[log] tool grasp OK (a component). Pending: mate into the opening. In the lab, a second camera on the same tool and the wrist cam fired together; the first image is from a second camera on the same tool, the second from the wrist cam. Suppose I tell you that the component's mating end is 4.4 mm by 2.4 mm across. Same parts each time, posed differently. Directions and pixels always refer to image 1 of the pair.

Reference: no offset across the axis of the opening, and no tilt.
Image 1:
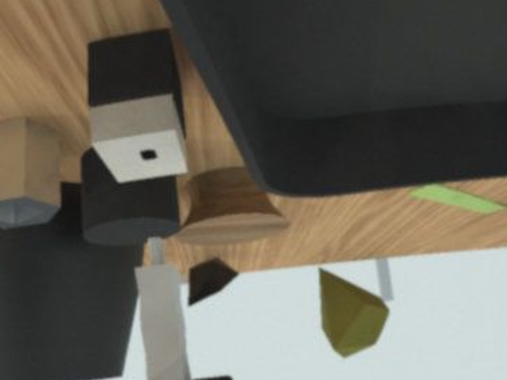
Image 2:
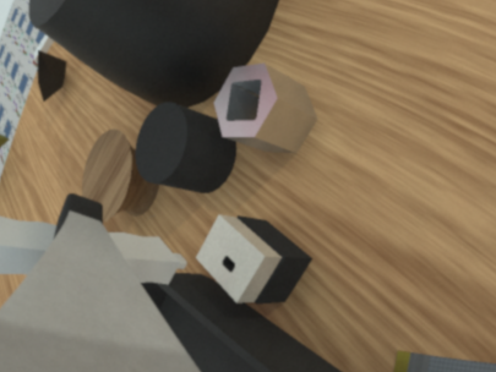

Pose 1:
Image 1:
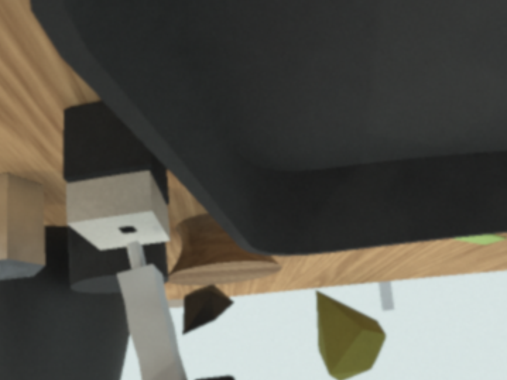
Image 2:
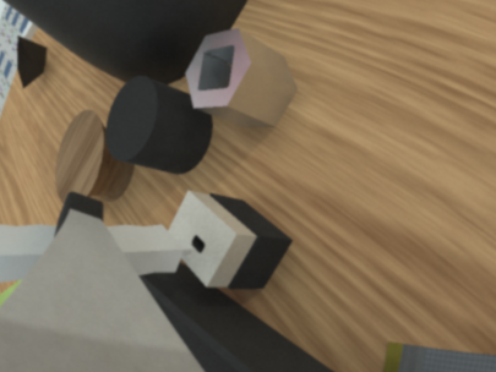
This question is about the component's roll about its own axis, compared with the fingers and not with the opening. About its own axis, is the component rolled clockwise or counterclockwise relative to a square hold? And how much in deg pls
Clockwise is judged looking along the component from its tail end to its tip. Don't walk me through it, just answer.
0°
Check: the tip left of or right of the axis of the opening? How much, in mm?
Right, 1.1 mm
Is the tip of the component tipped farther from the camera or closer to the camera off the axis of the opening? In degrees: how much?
Farther, 2°
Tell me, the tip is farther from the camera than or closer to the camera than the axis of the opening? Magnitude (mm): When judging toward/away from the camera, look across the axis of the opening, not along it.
Closer, 0.4 mm
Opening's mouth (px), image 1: (127,229)
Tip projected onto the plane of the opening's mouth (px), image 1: (133,228)

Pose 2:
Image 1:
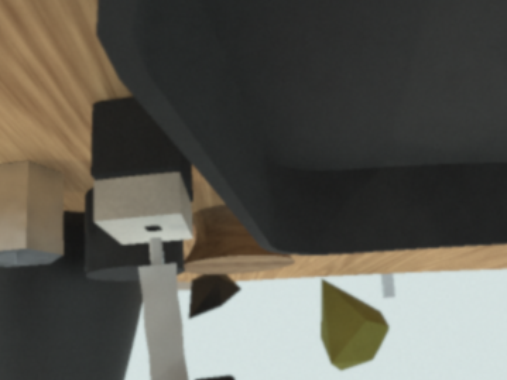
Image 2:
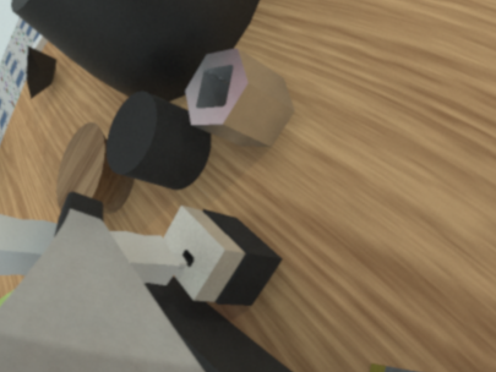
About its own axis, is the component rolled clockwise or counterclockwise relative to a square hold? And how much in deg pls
Clockwise, 8°
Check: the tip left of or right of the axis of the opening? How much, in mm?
Right, 0.3 mm
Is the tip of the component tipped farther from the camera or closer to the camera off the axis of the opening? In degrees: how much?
Farther, 2°
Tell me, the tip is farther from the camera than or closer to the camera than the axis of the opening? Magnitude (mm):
Closer, 1.3 mm
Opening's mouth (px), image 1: (153,228)
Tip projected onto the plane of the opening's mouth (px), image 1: (154,227)

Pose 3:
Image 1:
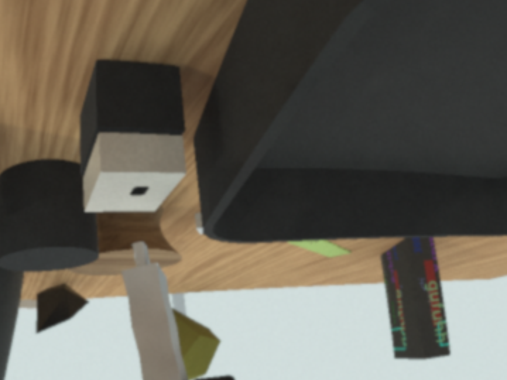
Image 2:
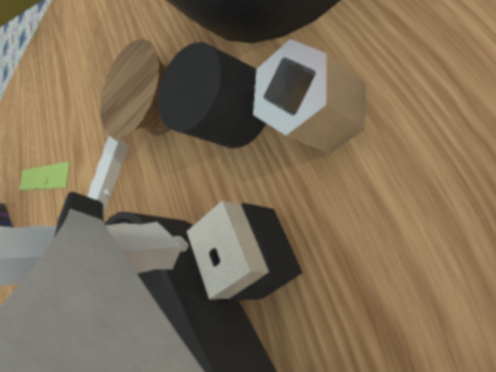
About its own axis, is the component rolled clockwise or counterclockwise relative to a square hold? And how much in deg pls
0°
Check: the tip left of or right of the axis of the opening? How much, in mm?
Left, 0.8 mm
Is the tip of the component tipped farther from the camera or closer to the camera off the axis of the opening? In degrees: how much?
Farther, 6°
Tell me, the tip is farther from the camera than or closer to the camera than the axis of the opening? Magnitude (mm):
Farther, 3.5 mm
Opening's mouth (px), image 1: (139,191)
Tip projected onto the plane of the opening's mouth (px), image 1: (135,197)
